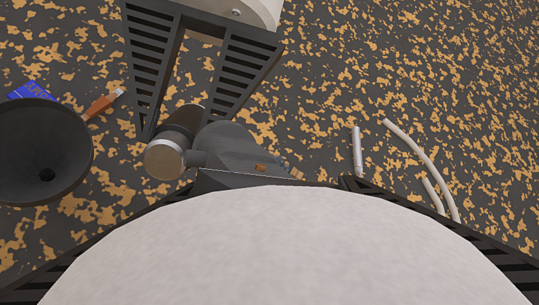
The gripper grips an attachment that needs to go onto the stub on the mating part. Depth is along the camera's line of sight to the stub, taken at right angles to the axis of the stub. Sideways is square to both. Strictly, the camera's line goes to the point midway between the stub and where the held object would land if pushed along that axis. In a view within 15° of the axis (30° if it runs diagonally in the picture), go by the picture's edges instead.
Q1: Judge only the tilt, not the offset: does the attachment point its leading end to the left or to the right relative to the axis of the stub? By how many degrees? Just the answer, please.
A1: 19 degrees left

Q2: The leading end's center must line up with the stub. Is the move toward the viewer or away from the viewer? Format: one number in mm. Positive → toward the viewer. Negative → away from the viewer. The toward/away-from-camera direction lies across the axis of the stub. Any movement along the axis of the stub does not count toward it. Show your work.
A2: Leading end at (222, 150), stub at (163, 161)
Gap along the axis ≈ 6.3 mm
Pushed straight on, it lands at (224, 146)
Its miss has a component of 43.2 px toward the viewer
Scale that way ≈ 1.7 px/mm
Offset = 43.2 / 1.7 = 25.4 mm
So: -25.4

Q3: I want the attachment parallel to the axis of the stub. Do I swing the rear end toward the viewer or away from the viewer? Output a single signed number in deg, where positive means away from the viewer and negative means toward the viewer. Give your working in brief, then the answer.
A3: Leading end at (222, 150)
30 mm back along its center line: (241, 169)
If it were straight, that would be at (214, 172)
The difference has a component of 13.7 px toward the viewer
At about 2.09 px/mm, that's 13.7 / 2.09 = 6.6 mm
Its rear end leans asin(6.6 / 30) = 13° that way, so its leading end points away from the viewer
So: +13

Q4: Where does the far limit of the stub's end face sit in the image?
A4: (154, 176)

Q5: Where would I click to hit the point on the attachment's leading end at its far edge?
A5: (209, 177)

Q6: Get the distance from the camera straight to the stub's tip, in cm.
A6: 20.1 cm

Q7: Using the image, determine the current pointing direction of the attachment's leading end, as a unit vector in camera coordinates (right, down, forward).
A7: [-0.39, -0.30, 0.87]

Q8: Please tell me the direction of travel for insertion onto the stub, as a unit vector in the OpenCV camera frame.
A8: [0.00, -0.34, 0.94]

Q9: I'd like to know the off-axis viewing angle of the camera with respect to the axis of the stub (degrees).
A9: 27
